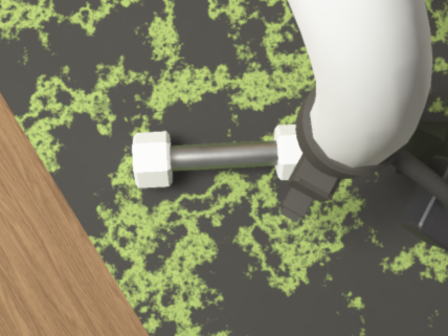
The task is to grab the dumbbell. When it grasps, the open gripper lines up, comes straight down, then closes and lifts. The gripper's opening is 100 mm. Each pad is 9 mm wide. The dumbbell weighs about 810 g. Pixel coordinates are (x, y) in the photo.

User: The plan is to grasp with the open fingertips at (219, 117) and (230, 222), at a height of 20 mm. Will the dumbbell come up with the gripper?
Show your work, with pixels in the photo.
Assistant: Way in: clear.
The fingers overlap it by 14 mm from their tips.
Width at the pads: 24 mm
Once gripped, the pads press on it head-on.
Weight: about 810 g
Center of mass: (223, 155), 1 mm horizontally from the middle of where it's gripped
The pads can hold that.
Answer: Yes.
